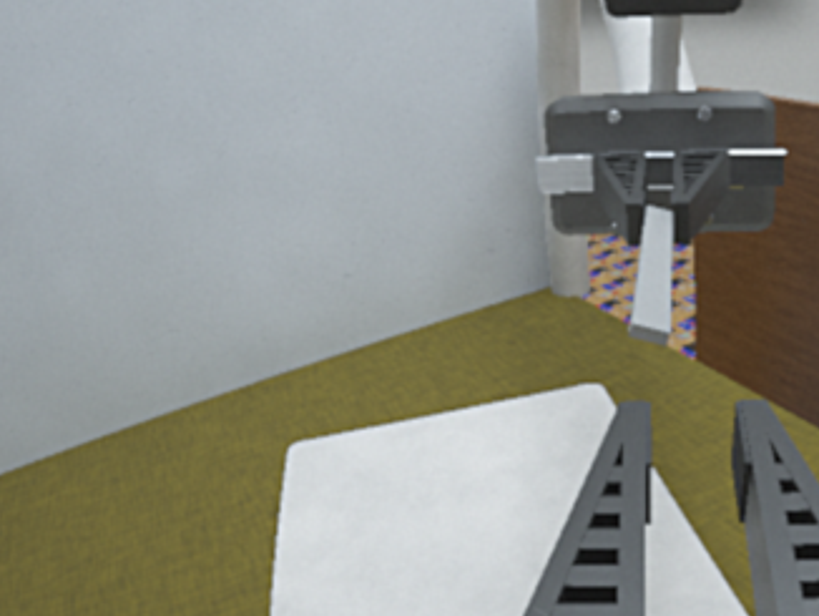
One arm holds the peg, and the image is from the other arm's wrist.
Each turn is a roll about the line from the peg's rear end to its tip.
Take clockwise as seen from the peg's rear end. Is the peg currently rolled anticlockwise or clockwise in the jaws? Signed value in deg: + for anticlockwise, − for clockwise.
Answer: +17
